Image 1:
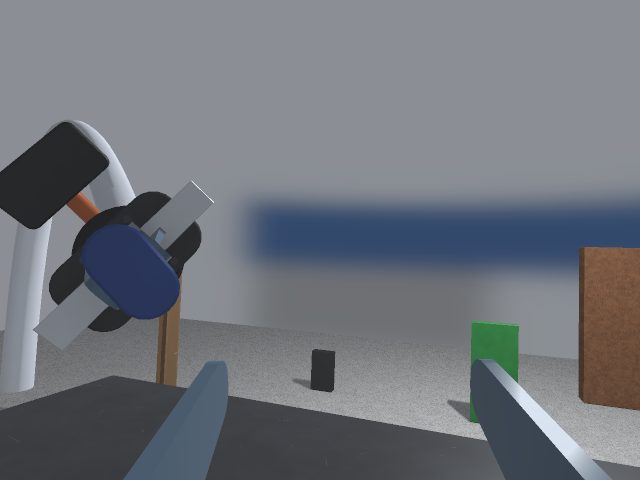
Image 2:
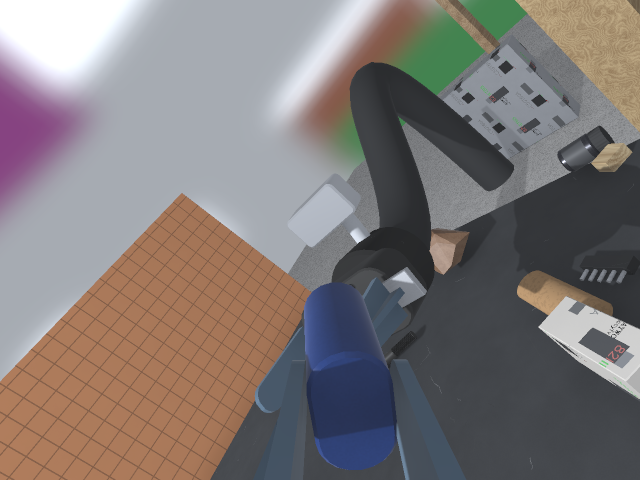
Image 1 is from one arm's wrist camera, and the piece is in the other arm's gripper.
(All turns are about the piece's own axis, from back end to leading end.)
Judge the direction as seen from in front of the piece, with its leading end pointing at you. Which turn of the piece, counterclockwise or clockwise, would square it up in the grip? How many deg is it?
7° counterclockwise
